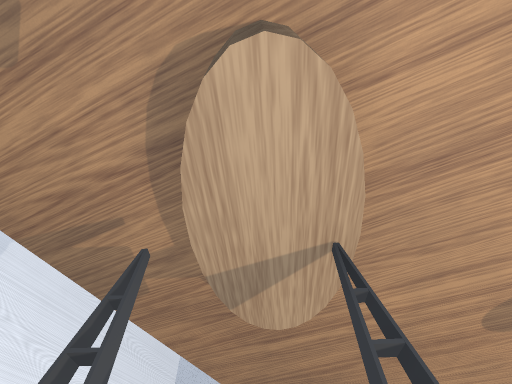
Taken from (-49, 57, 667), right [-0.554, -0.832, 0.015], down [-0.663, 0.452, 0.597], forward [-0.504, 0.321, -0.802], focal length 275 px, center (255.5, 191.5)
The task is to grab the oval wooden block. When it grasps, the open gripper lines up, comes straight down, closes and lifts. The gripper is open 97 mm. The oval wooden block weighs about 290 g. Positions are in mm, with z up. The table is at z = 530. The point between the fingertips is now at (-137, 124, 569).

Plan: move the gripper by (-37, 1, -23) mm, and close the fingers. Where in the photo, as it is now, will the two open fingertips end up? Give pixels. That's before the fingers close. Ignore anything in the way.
(200, 256) and (345, 251)

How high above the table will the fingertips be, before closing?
15 mm

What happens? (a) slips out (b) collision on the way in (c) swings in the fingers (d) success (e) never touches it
d

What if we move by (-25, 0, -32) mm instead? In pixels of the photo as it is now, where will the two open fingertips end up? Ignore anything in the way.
(191, 236) and (336, 231)

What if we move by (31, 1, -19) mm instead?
(114, 193) and (297, 187)

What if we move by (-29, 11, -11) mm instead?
(177, 271) and (332, 266)
